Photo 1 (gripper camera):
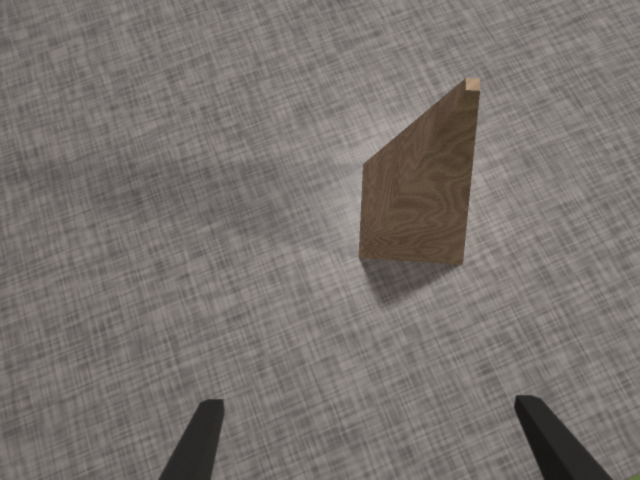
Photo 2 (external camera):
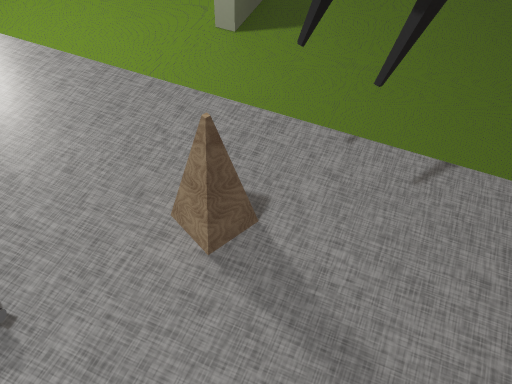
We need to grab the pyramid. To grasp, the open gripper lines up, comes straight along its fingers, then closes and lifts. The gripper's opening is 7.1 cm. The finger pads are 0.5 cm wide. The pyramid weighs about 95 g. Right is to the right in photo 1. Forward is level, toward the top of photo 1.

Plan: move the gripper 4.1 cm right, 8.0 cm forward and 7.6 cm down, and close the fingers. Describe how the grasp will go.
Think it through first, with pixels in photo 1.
Open fingertips: (362, 208) and (522, 206)
Their height above the table: 6.5 cm
Way in: clear.
Between the pads: nothing. They close 0.5 cm short of it.
Answer: The fingers miss it, and close on air.
